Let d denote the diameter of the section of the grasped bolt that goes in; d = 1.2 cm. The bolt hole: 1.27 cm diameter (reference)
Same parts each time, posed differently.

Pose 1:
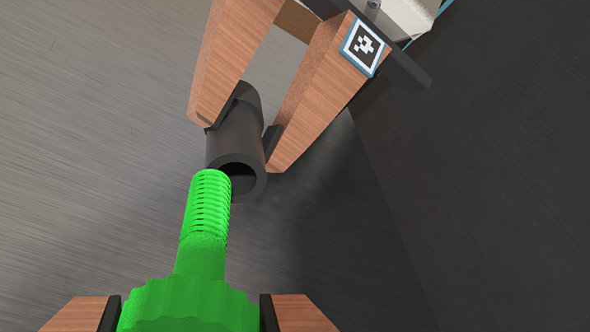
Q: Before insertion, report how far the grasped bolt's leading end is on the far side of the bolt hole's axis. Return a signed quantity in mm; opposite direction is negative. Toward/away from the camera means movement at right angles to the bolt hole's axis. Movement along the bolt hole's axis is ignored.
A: 0.4
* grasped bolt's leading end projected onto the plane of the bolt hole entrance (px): (211, 180)
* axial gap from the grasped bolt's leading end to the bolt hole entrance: 1.7 mm

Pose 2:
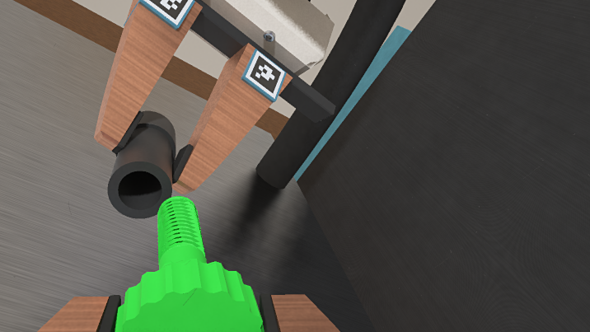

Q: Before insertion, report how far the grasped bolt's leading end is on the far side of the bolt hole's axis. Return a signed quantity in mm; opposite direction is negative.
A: 6.7
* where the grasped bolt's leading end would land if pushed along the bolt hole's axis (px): (177, 212)
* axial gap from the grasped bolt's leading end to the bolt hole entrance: 0.3 mm

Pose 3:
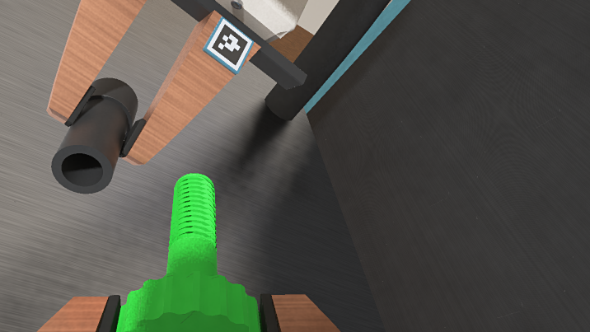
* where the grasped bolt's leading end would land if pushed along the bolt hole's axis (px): (195, 170)
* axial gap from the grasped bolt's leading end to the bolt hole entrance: 9.1 mm
